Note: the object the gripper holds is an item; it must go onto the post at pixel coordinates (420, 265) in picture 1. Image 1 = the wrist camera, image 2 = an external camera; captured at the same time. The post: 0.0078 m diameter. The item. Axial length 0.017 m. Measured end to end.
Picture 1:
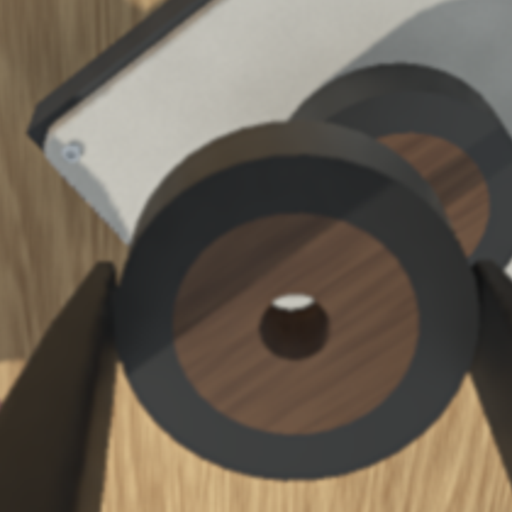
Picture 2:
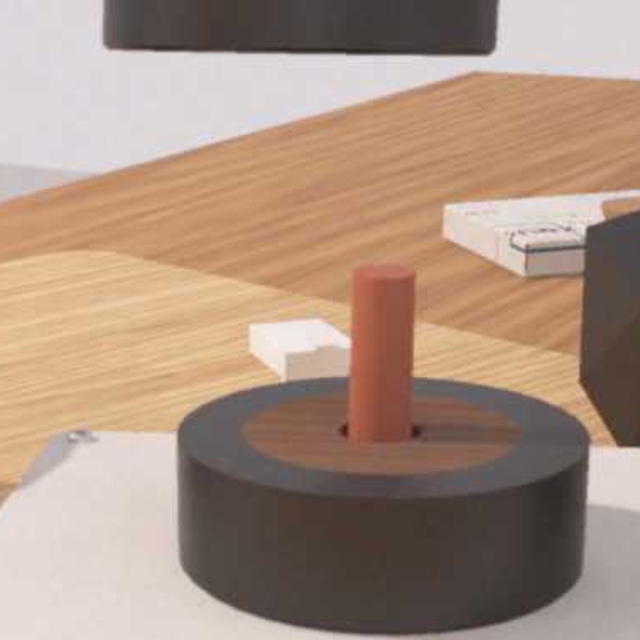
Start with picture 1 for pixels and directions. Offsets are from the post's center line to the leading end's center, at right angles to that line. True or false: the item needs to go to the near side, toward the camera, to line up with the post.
False
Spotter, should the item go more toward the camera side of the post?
No
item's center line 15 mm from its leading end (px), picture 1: (294, 321)
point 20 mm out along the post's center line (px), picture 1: (442, 325)
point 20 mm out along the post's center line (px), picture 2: (387, 108)
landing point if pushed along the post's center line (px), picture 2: (295, 229)
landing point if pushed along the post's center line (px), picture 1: (281, 210)
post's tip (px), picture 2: (383, 271)
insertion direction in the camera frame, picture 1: [-0.02, -0.47, 0.88]
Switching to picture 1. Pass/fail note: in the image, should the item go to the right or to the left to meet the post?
To the right
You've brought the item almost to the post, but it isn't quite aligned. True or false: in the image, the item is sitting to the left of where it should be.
True
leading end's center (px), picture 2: (296, 52)
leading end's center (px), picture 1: (291, 278)
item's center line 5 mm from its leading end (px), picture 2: (298, 14)
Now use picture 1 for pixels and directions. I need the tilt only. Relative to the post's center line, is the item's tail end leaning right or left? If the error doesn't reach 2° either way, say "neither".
neither
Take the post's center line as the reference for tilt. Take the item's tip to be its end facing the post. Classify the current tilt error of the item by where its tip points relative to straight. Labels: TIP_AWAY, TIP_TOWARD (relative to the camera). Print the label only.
TIP_AWAY
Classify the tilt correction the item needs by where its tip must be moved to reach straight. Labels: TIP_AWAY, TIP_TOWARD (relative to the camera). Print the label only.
TIP_TOWARD
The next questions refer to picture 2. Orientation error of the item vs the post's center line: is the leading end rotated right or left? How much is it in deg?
left, 2°
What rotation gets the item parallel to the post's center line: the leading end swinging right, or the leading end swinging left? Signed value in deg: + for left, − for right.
-2
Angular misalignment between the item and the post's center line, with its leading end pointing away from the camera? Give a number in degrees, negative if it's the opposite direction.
-6
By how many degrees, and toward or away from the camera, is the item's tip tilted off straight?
6 degrees, toward the camera.
